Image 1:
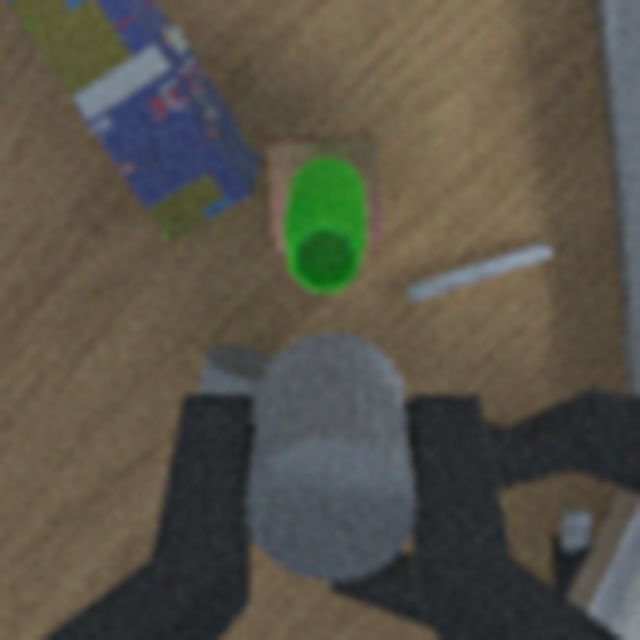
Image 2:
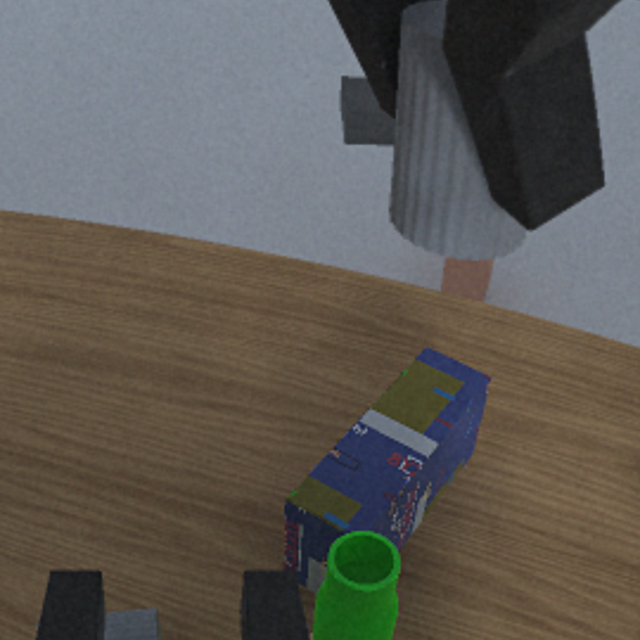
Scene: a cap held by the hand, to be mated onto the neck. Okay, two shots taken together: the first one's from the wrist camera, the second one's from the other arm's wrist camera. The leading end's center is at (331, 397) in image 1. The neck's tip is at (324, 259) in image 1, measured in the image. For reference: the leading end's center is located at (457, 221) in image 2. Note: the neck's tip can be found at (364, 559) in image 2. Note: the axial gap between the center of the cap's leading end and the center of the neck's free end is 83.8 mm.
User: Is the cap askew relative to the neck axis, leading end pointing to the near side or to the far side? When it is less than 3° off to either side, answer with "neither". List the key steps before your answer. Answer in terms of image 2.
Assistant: If it were straight, the cap would be seen about 59° from end-on
It's seen about 59° from end-on
Its rear end leans 59 - 59 = 0°
Final answer: neither
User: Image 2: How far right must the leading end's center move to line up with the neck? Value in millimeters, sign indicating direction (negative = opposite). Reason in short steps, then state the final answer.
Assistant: Leading end at (457, 221), neck at (364, 559)
Gap along the axis ≈ 83.8 mm
Pushed straight on, it lands at (399, 553)
Its miss has a component of 33.3 px right
Scale that way ≈ 4.55 px/mm
Offset = 33.3 / 4.55 = 7.3 mm
Final answer: -7.3
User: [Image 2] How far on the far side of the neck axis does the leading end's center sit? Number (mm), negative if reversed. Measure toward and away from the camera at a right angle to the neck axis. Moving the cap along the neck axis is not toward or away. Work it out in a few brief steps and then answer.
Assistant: Image 2: leading end at (457, 221), neck at (364, 559)
Image 1: leading end at (331, 397), neck at (324, 259)
Let g be the gap along the axis, d the offset away from image 2's camera, and s the offset to the right in image 2
s ≈ 7.3 mm
In image 2 it looks 51.2 mm out along the axis: 0.58 g + 0.81 d - 0.03 s = 51.2
In image 1 it looks 19.9 mm out along the axis: 0.33 g - 0.53 d - 0.78 s = 19.9
Solving: g = 83.5 mm, d = 3.7 mm
Final answer: 3.7
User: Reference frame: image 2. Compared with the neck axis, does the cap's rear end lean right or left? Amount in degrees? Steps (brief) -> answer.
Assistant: Leading end at (457, 221)
10 mm back along its center line: (465, 162)
If it were straight, that would be at (465, 162)
The difference has a component of 0.0 px right
At about 7.08 px/mm, that's 0.0 / 7.08 = 0.0 mm
Its rear end leans asin(0.0 / 10) = 0° that way
Final answer: 0°
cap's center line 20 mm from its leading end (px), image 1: (331, 465)
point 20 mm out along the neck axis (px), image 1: (323, 292)
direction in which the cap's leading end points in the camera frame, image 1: [-0.02, -0.41, 0.91]
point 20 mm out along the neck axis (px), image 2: (373, 501)
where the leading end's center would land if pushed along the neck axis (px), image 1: (332, 224)
